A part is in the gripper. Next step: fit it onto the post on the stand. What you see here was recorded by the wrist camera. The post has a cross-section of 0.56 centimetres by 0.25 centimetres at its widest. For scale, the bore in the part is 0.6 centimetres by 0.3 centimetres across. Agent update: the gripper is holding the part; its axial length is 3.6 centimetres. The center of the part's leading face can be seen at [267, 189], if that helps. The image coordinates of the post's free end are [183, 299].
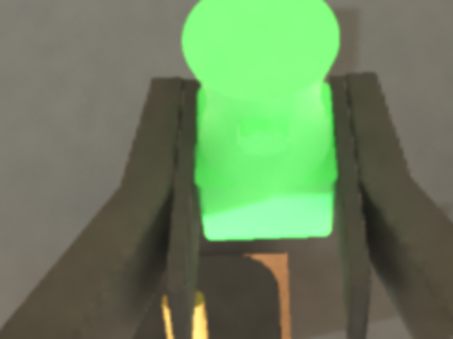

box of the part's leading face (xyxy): [205, 141, 331, 240]
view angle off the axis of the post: 32 degrees
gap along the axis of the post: 15.3 mm
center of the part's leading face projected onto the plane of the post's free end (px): [268, 259]
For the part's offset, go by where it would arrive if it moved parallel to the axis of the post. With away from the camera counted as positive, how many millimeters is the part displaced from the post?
4.8 mm
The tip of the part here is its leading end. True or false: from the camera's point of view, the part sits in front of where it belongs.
False
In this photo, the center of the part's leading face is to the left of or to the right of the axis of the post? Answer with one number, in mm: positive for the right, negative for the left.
12.3
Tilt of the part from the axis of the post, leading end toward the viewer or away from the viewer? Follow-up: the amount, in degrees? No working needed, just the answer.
14 degrees away
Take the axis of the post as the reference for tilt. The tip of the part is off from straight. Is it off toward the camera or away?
away
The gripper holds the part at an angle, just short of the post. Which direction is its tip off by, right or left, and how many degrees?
Right, 2 degrees
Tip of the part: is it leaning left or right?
Right.
